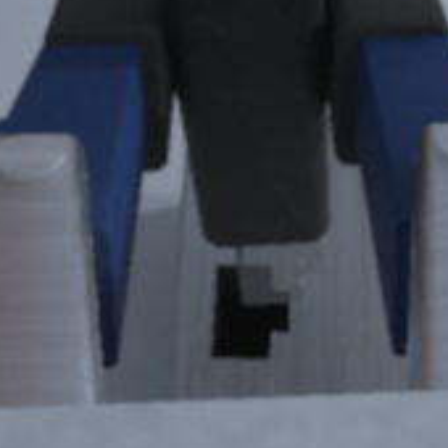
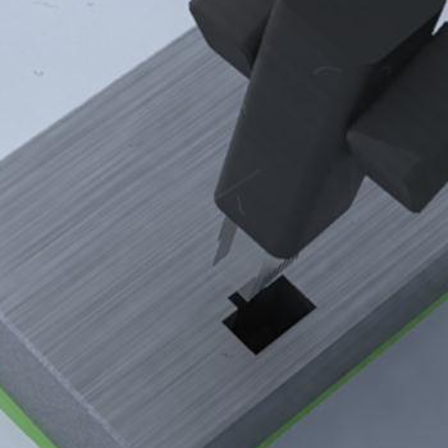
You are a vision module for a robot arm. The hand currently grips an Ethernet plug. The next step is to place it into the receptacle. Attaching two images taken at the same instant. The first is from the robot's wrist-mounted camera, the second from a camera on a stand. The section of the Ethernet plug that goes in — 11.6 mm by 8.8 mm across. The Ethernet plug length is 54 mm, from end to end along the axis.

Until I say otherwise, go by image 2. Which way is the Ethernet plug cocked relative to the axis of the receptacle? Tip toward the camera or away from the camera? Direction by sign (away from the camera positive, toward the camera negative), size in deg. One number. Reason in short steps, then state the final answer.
Tip at (258, 259)
50 mm back along its center line: (353, 21)
If it were straight, that would be at (335, 4)
The difference has a component of 10.4 px toward the camera
At about 7.62 px/mm, that's 10.4 / 7.62 = 1.4 mm
Its back end leans asin(1.4 / 50) = 2° that way, so its tip points away from the camera
Answer: 2
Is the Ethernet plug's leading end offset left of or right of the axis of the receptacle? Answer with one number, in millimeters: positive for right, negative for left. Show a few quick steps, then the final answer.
Tip at (258, 259), receptacle at (269, 314)
Gap along the axis ≈ 11.3 mm
Pushed straight in, it lands at (246, 302)
Its miss has a component of 25.8 px left
Scale that way ≈ 7.26 px/mm
Offset = 25.8 / 7.26 = 3.6 mm
Answer: -3.6
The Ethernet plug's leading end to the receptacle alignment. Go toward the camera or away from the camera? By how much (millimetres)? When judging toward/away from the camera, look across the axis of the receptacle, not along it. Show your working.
Image 2: tip at (258, 259), receptacle at (269, 314)
Image 1: tip at (272, 256), receptacle at (242, 310)
Let g be the gap along the axis, d the offset away from image 2's camera, and s the offset to the right in image 2
s ≈ -3.6 mm
In image 2 it looks 6.4 mm out along the axis: 0.51 g + 0.86 d + 0.01 s = 6.4
In image 1 it looks 5.7 mm out along the axis: 0.43 g - 0.81 d - 0.4 s = 5.7
Solving: g = 11.3 mm, d = 0.8 mm
Answer: Toward, 0.8 mm
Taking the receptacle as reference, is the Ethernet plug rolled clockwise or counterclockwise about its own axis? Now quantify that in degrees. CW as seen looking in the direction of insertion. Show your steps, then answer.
Across its tip, its midline runs from (234, 238) to (283, 281)
Matched to the receptacle, that would run from (236, 237) to (281, 282)
So it's rolled about 3° counterclockwise
Answer: Counterclockwise, 3°
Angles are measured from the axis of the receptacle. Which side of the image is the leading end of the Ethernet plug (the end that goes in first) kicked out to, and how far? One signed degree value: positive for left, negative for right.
2°
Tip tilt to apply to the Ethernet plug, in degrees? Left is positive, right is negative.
-2°
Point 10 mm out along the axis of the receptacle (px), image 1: (241, 271)
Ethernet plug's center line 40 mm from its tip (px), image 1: (249, 37)
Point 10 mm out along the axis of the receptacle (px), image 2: (281, 277)
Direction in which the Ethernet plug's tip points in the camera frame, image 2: [-0.07, 0.38, 0.92]
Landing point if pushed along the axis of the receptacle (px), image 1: (271, 302)
